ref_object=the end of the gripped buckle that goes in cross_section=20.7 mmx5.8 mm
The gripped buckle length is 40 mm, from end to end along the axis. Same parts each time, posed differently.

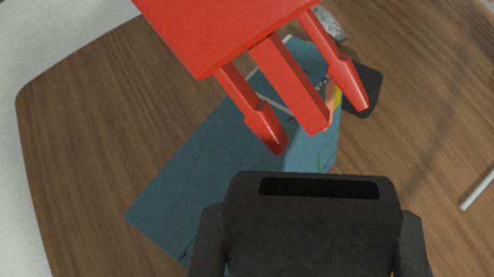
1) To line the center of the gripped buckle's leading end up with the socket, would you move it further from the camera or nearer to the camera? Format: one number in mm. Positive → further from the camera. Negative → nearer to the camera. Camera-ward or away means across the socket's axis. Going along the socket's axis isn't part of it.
-2.7

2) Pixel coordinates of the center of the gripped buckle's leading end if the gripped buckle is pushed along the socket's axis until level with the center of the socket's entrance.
(318, 180)

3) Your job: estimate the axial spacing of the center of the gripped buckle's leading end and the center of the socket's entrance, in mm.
11.0

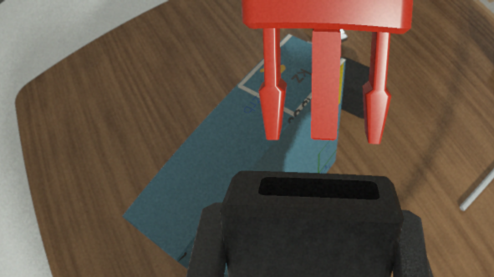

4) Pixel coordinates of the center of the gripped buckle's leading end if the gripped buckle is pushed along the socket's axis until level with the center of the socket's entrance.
(320, 187)

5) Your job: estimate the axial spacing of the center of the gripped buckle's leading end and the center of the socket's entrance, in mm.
10.4

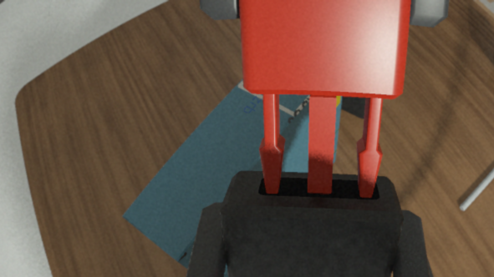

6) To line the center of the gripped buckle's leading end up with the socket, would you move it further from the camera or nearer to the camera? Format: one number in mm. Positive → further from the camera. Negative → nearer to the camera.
0.0

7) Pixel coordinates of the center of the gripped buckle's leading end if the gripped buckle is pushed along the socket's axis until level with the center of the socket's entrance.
(319, 187)

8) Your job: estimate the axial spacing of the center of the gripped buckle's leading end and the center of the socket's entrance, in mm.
0.2

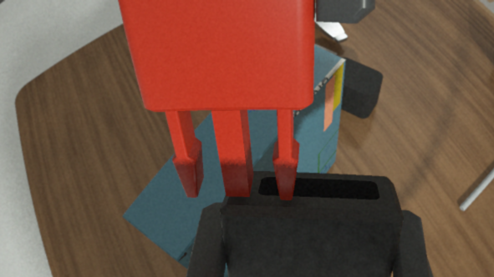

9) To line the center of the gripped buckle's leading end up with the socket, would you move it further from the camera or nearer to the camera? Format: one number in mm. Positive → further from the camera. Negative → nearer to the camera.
+1.1

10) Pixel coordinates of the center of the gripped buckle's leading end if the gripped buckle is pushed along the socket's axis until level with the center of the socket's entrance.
(240, 191)

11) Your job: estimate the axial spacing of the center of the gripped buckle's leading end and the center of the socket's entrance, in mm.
1.0

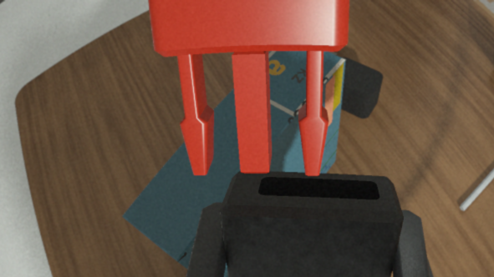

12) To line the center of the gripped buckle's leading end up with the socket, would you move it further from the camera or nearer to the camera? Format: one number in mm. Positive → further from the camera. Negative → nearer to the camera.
+8.3

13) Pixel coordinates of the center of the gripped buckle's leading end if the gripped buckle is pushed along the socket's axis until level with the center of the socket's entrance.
(259, 213)

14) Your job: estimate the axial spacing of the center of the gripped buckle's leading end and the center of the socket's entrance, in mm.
8.8

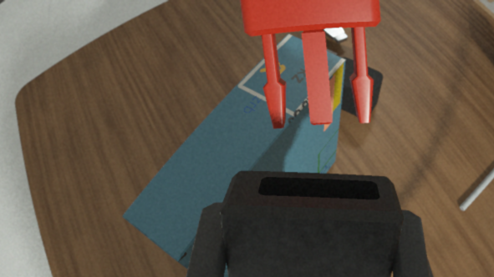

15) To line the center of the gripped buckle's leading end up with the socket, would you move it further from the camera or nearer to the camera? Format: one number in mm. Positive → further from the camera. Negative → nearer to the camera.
-11.7

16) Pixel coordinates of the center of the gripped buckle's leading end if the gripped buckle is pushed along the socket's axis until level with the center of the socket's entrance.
(319, 159)

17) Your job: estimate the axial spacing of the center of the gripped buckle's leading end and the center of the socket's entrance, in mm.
8.4

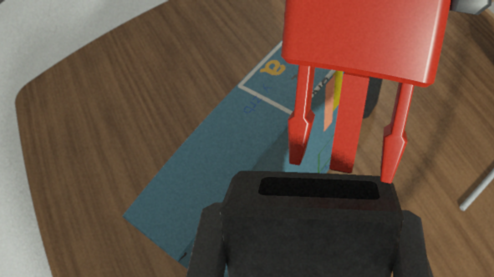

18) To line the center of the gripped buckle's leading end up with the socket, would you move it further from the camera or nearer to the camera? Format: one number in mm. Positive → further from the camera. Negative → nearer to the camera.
-2.9

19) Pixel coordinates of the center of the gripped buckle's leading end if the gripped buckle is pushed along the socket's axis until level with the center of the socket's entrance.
(340, 181)

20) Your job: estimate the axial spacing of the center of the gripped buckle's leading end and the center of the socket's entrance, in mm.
3.2

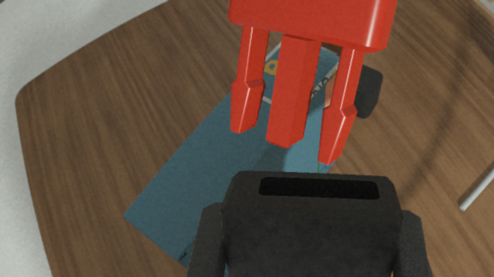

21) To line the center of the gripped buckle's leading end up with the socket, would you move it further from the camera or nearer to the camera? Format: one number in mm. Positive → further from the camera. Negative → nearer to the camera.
+0.7

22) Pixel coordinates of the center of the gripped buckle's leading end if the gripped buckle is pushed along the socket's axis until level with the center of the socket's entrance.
(284, 188)

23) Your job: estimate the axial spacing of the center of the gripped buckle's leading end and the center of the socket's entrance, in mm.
9.3
